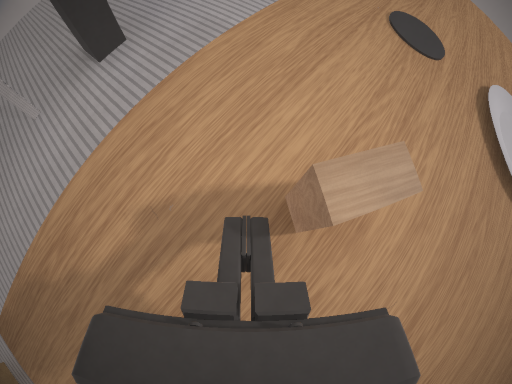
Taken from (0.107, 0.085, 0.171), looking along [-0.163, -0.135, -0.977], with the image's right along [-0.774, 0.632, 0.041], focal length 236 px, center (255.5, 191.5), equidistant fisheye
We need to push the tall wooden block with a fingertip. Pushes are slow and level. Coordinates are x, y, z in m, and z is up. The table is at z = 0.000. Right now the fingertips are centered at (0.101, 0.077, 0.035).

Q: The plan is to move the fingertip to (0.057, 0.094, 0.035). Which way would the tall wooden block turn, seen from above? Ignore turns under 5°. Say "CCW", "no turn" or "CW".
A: no turn

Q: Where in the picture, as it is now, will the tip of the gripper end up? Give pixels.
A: (320, 199)
